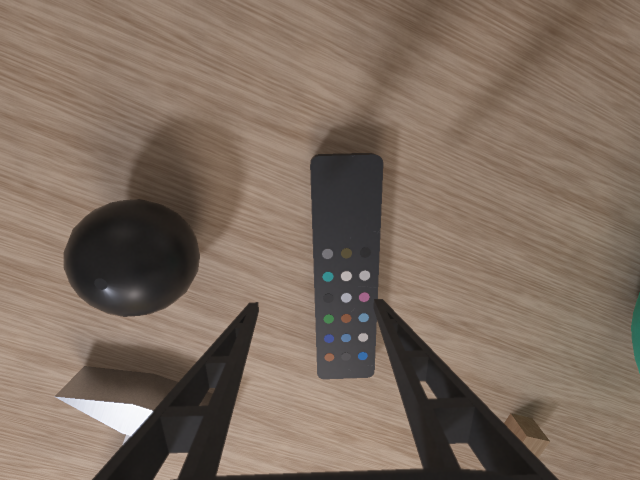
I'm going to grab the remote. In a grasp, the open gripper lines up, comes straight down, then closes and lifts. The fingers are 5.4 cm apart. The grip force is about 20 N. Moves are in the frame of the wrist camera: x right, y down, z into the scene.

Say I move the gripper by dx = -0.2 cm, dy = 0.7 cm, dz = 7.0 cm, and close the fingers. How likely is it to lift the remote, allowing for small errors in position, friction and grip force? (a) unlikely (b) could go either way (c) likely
a

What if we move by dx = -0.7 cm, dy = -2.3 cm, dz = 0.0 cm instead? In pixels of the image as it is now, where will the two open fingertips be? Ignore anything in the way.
(244, 257) and (359, 254)

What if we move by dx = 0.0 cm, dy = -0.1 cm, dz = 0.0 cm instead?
(258, 303) and (373, 300)
